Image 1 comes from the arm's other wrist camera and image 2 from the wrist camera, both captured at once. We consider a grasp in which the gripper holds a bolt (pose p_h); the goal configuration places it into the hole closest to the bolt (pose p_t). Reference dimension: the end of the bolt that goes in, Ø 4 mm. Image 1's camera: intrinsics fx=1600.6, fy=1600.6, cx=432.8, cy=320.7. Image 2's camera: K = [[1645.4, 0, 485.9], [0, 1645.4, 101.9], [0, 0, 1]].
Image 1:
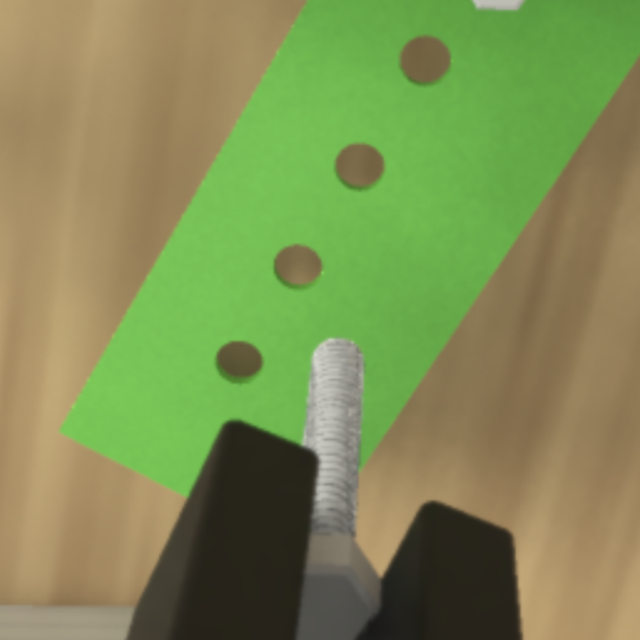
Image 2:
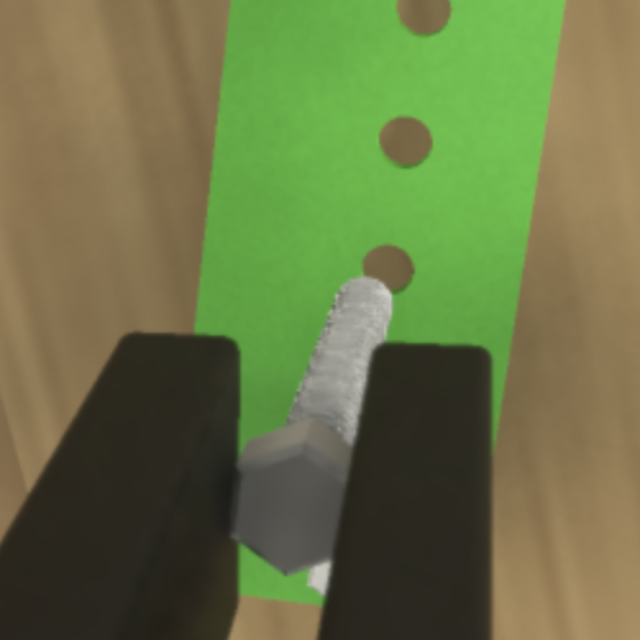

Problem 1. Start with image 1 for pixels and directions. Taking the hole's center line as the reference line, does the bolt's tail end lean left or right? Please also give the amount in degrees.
Right, 1°
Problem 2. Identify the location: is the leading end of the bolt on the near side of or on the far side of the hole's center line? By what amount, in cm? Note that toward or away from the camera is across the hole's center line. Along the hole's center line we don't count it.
Far side, 0.1 cm
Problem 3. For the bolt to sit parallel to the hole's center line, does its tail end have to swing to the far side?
No
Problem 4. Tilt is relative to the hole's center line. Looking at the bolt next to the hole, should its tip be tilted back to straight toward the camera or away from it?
Its tip should be tilted back away from the camera.
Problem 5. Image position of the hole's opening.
(359, 167)
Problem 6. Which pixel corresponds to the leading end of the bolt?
(338, 359)
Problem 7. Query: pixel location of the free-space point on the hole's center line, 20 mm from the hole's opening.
(350, 238)
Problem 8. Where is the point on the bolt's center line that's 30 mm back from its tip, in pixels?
(319, 597)
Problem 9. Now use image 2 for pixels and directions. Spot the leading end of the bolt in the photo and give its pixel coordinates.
(364, 303)
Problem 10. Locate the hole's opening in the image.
(405, 142)
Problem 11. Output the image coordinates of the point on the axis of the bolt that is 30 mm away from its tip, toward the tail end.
(298, 499)
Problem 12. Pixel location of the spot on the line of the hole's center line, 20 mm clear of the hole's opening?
(392, 205)
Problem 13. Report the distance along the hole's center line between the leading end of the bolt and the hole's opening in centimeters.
4.4 cm
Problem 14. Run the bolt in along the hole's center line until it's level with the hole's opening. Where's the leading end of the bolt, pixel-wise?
(400, 137)
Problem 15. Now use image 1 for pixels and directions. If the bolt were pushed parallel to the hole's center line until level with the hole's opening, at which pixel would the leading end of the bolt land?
(362, 173)
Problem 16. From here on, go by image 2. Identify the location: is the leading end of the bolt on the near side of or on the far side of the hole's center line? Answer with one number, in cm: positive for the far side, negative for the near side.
0.0
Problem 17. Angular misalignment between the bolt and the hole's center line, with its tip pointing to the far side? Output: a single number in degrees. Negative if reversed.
1
